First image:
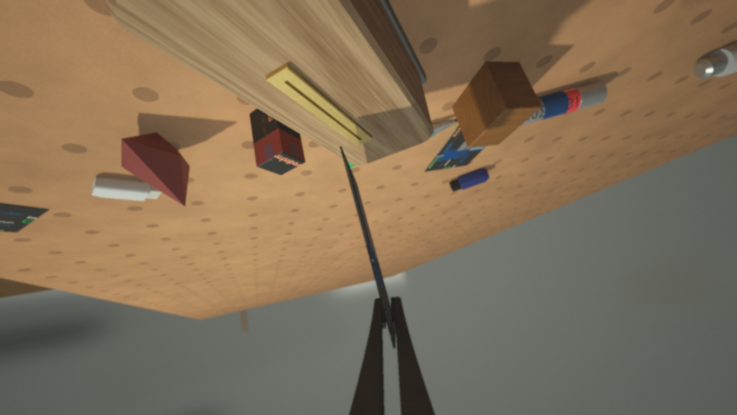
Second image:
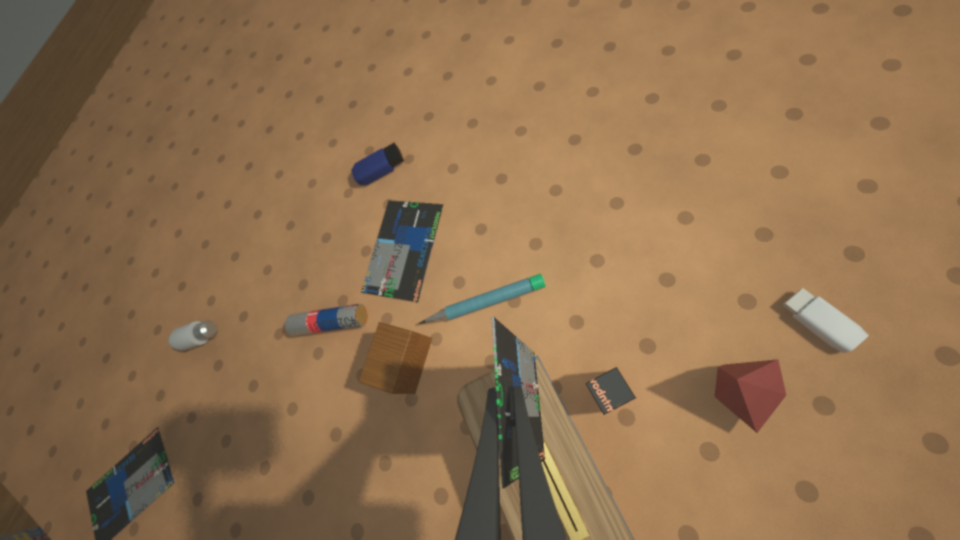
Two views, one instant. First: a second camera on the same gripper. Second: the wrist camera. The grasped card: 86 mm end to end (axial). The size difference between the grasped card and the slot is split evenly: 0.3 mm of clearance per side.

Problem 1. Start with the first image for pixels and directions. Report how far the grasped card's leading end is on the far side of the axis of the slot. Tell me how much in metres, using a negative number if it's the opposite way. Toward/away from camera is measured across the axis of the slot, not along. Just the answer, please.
0.0348

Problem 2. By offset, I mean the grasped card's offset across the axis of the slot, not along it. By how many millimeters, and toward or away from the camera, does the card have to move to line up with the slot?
34.8 mm toward the camera.

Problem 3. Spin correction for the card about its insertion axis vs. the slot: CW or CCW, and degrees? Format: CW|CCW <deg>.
CCW 22

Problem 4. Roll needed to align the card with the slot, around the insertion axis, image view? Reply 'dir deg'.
ccw 22

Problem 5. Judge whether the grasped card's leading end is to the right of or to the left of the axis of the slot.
Right

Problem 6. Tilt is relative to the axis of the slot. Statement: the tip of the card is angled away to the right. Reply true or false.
false

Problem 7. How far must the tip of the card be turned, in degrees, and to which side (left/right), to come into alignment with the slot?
6 degrees, right
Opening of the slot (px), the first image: (330, 116)
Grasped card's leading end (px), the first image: (349, 168)
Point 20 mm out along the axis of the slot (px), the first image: (336, 158)
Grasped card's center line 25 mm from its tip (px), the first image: (361, 211)
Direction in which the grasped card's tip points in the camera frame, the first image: [-0.26, -0.93, 0.26]
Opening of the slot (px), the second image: (550, 474)
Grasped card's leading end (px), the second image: (539, 403)
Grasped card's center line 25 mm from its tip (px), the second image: (530, 401)
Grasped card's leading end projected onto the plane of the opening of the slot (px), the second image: (540, 403)
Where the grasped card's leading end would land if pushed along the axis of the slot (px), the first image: (347, 151)
